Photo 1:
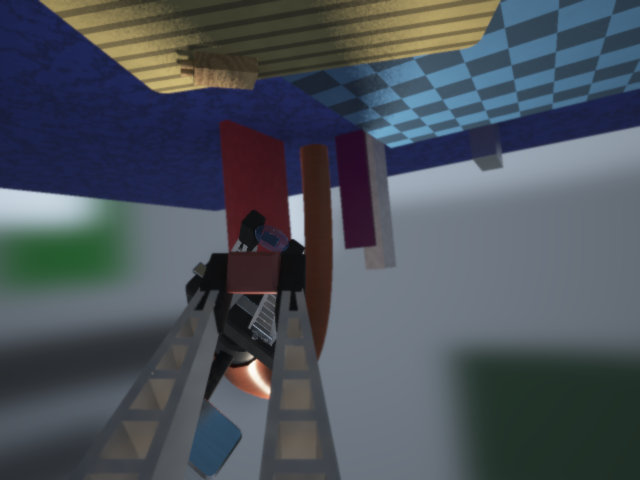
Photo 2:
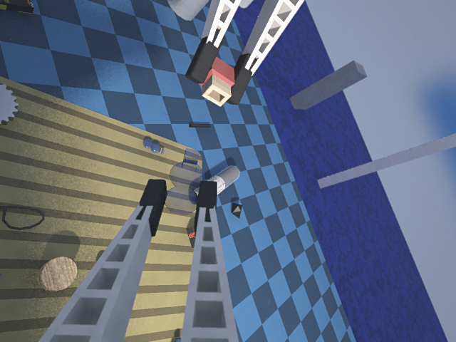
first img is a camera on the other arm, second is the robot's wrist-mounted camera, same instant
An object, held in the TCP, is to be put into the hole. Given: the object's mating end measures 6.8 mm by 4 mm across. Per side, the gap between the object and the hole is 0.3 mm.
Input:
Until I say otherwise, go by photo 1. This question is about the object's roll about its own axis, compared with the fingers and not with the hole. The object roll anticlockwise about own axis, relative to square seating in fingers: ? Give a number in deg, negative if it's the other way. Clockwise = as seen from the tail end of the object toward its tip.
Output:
-7

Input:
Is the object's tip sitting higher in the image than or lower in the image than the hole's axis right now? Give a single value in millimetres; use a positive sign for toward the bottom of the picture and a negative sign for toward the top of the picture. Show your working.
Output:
Tip at x=269, y=239, hole at x=262, y=277
Gap along the axis ≈ 24.1 mm
Pushed straight in, it lands at x=262, y=227
Its miss has a component of 50.9 px toward the top of the picture
Scale that way ≈ 2.78 px/mm
Offset = 50.9 / 2.78 = 18.3 mm
Final answer: -18.3

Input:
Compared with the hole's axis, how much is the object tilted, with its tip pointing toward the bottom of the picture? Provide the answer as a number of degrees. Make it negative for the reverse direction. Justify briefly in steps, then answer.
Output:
Tip at x=269, y=239
30 mm back along its center line: x=274, y=237
If it were straight, that would be at x=276, y=249
The difference has a component of 11.9 px toward the top of the picture
At about 1.97 px/mm, that's 11.9 / 1.97 = 6.0 mm
Its tail end leans asin(6.0 / 30) = 12° that way, so its tip points toward the bottom of the picture
Final answer: 12

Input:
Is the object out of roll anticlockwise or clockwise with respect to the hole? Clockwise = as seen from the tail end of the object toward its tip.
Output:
Anticlockwise

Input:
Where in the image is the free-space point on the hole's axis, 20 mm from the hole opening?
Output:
x=268, y=281

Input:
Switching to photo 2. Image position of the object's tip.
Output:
x=192, y=151

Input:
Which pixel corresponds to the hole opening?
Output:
x=216, y=96

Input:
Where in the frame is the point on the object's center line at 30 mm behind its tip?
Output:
x=179, y=208

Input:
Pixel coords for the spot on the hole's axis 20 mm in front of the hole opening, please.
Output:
x=216, y=125

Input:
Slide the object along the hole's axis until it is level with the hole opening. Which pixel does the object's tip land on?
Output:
x=195, y=116

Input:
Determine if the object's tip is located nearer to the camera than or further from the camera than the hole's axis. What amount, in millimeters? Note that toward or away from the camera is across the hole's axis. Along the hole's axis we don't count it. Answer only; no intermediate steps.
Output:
Further, 15.1 mm

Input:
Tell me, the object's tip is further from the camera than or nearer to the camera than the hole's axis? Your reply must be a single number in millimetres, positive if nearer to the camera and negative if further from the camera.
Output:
-15.1
